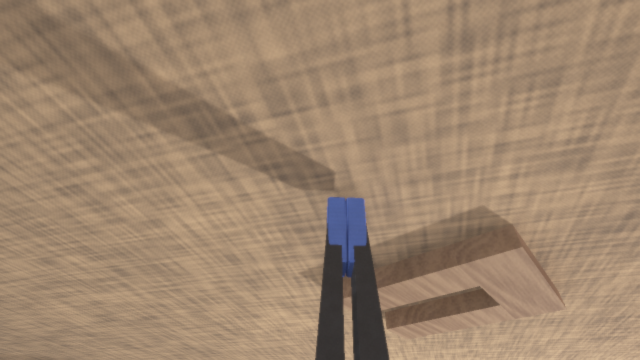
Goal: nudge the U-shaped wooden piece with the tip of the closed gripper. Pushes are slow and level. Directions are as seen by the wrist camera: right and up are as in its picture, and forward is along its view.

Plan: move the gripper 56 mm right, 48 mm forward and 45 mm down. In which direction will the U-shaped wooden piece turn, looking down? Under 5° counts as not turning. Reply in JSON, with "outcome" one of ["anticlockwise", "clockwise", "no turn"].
{"outcome": "no turn"}
